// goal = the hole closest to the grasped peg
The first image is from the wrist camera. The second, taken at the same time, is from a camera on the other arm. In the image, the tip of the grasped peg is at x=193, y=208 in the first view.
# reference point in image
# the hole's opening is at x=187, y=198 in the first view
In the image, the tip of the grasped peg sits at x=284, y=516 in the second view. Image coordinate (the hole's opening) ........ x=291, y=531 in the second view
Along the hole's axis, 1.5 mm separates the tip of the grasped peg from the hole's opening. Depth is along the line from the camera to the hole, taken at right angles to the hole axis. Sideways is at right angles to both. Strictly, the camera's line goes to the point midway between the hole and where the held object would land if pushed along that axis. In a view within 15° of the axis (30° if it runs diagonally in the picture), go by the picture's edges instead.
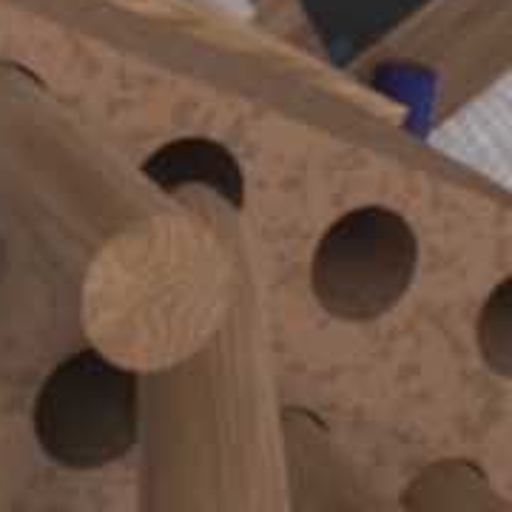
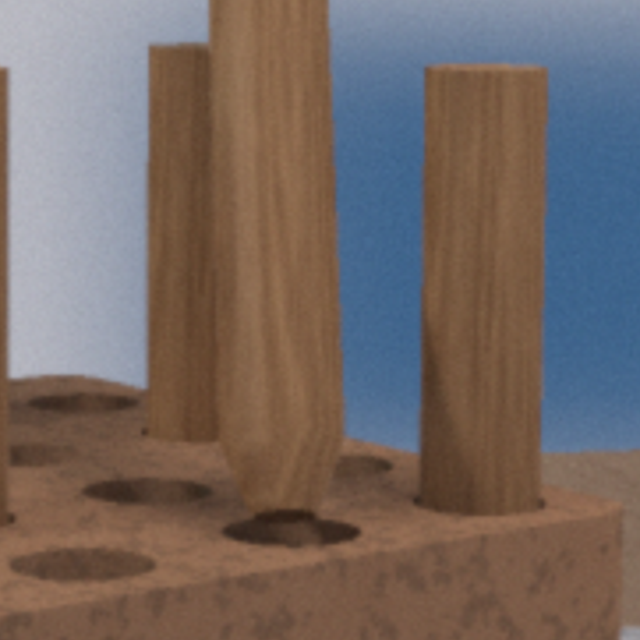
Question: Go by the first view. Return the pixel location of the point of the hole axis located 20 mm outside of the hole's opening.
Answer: x=265, y=263
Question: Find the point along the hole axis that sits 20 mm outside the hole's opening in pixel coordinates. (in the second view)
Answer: x=293, y=337
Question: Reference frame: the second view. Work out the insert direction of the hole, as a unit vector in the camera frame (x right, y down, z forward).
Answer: [-0.01, 0.99, 0.11]
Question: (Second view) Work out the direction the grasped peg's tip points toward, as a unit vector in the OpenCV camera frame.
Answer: [0.03, 0.95, -0.31]
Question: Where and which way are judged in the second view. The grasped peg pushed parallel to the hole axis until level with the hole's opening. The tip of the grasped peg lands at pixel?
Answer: x=284, y=531
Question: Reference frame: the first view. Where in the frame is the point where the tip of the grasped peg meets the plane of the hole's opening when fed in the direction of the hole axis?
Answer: x=188, y=204
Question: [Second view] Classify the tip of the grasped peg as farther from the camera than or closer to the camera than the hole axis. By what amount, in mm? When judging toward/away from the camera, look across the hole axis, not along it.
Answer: Farther, 0.2 mm
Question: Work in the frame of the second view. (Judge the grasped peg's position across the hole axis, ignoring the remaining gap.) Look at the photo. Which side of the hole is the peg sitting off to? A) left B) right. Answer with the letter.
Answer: A
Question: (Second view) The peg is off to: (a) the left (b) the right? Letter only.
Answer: a
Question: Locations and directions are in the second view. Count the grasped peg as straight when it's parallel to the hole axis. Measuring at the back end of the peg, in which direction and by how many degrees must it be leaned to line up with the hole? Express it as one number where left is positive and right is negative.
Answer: -2°
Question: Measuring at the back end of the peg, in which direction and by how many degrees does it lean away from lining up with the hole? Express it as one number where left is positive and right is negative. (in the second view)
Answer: +2°
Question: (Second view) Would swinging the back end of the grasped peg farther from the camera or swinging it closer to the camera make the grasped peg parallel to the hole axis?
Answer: Closer
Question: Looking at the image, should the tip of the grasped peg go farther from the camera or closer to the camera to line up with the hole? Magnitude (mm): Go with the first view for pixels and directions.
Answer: Closer, 0.6 mm
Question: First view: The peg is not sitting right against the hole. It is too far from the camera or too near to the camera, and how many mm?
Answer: Too far from the camera, by 0.6 mm.
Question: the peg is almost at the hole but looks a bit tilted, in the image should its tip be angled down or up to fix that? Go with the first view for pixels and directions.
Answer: its tip should be angled down.
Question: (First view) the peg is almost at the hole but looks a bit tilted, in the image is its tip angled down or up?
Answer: its tip is angled up.
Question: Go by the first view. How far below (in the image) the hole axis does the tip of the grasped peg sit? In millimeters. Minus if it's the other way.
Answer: 0.4
